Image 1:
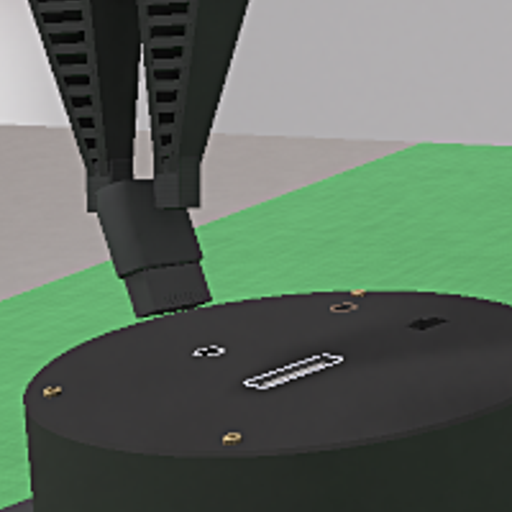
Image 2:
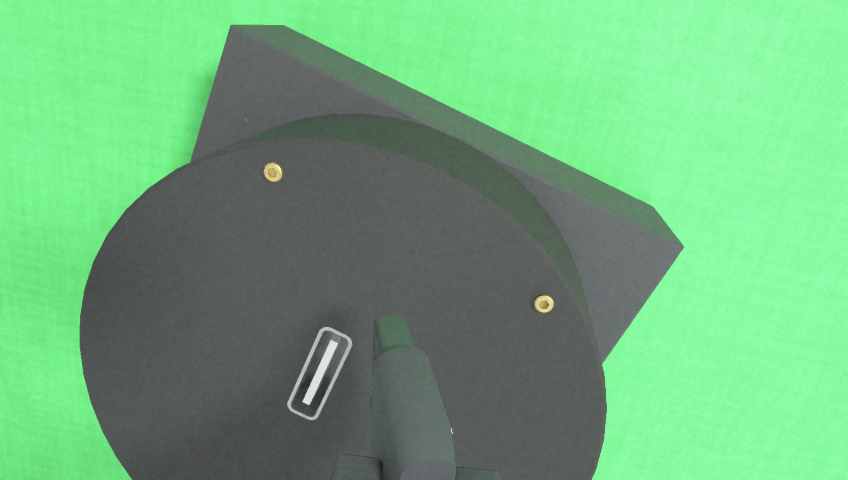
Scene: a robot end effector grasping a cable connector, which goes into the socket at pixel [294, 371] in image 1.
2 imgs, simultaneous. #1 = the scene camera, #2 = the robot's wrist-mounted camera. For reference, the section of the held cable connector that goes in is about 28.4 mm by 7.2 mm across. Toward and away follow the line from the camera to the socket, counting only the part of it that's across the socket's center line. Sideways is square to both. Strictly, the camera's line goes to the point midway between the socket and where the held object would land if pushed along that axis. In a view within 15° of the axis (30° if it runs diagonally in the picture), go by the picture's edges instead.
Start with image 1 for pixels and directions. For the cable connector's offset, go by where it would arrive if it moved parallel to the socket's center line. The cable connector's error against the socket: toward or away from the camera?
Toward

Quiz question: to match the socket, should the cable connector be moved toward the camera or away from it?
Away from it

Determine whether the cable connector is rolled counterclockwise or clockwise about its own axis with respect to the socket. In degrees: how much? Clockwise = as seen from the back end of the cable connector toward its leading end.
Counterclockwise, 20.6°

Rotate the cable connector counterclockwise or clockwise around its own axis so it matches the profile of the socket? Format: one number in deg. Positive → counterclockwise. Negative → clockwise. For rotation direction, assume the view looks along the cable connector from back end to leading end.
-20.6

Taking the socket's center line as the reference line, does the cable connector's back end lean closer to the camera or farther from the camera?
Farther

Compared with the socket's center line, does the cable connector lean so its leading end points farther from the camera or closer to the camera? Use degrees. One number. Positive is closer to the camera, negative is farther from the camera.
+19.8
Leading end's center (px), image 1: x=175, y=309
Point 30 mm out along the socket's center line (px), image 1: x=287, y=265
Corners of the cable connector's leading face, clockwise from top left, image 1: x=134, y=320, x=156, y=310, x=214, y=300, x=193, y=308
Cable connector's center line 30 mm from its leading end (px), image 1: x=141, y=204
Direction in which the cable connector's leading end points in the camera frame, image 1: [0.34, 0.93, -0.12]
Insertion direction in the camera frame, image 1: [0.03, 0.99, 0.15]
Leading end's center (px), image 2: x=388, y=366
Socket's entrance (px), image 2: x=318, y=375
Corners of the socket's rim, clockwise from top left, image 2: x=324, y=328, x=350, y=340, x=313, y=418, x=289, y=407
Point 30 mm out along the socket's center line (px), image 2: x=276, y=449
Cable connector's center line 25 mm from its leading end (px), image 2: x=410, y=461
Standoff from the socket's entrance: 22.4 mm
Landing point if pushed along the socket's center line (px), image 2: x=406, y=318
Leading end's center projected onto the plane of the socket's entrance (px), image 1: x=181, y=390
